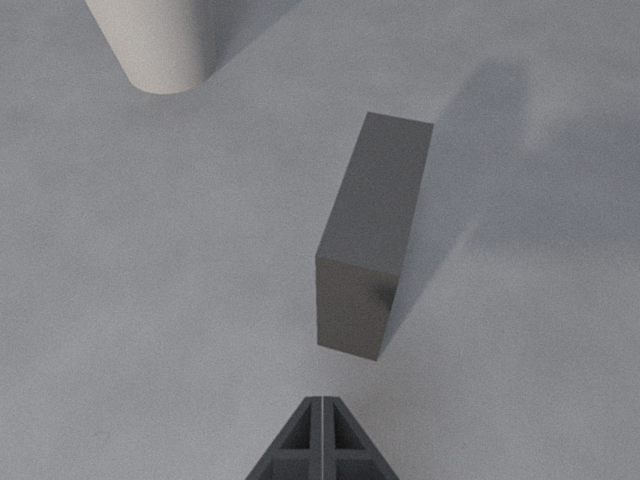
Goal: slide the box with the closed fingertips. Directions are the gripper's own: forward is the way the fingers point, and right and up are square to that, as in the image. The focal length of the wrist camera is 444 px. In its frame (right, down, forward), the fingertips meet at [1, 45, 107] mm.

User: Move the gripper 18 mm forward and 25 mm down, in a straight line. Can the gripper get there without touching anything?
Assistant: Yes.

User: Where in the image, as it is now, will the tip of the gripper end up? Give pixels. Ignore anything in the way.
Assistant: [322, 450]

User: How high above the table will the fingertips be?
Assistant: 28 mm
